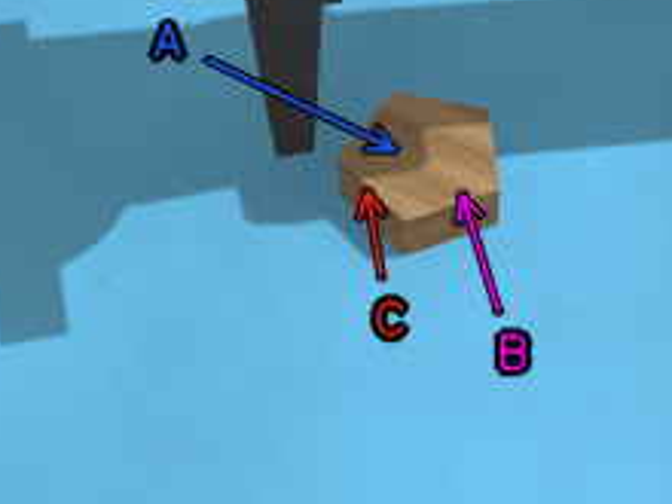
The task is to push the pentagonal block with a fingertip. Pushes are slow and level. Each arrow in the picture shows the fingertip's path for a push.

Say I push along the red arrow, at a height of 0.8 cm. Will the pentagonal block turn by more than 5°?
Yes
